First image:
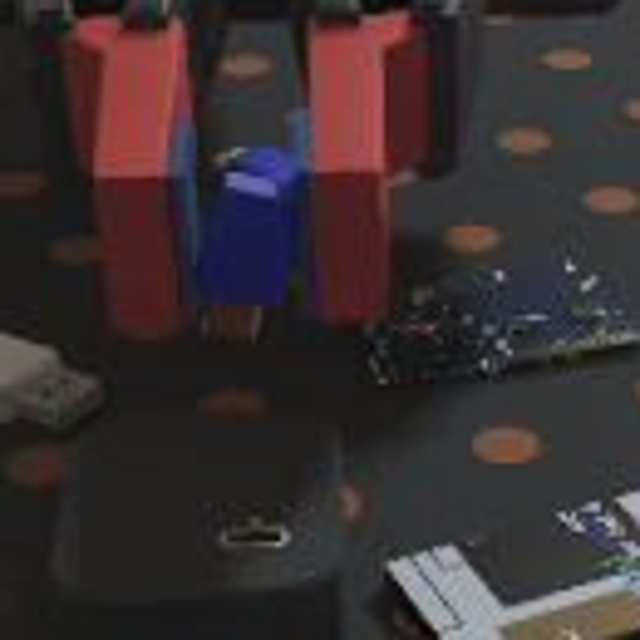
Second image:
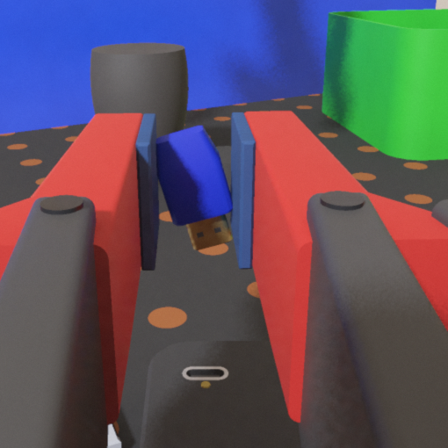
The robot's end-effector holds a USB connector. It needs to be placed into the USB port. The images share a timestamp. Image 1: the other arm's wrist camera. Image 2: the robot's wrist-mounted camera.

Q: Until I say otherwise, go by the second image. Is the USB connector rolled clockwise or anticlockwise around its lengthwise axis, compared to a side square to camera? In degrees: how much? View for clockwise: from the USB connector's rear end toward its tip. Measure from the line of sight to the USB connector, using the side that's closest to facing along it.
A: 5° clockwise
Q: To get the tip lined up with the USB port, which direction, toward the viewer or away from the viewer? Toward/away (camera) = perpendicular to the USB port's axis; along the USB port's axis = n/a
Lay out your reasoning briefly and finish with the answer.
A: The second image: tip at [213, 244], USB port at [205, 373]
The first image: tip at [226, 333], USB port at [254, 538]
Let g be the gap along the axis, d the offset away from the second image's camera, and s the offset to the right in the second image
s ≈ 1.7 mm
In the second image it looks 25.4 mm out along the axis: 0.79 g + 0.61 d = 25.4
In the first image it looks 30.2 mm out along the axis: 0.82 g - 0.58 d + 0.06 s = 30.2
Solving: g = 34.5 mm, d = -3.1 mm
Answer: Away
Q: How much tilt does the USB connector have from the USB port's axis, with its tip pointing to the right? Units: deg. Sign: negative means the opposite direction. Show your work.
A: Tip at [213, 244]
20 mm back along its center line: [185, 154]
If it were straight, that would be at [213, 150]
The difference has a component of 28.1 px to the left
At about 5.16 px/mm, that's 28.1 / 5.16 = 5.4 mm
Its rear end leans asin(5.4 / 20) = 16° that way, so its tip points to the right
Answer: +16
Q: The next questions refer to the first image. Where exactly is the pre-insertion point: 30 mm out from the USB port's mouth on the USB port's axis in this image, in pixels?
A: [240, 371]
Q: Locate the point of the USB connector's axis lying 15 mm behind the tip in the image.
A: [247, 243]
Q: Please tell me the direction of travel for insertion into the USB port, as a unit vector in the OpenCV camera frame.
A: [-0.03, 0.80, 0.60]
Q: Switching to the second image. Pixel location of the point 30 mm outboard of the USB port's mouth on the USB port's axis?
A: [204, 256]
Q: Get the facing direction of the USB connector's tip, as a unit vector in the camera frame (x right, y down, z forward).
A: [0.29, 0.90, 0.33]
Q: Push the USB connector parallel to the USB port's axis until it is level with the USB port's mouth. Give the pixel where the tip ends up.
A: [212, 382]
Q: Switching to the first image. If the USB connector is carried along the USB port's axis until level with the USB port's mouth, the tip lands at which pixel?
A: [244, 526]
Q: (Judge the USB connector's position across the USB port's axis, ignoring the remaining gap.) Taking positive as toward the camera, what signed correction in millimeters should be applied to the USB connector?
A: +3.5 mm
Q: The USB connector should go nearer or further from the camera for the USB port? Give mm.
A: Nearer, 3.5 mm.
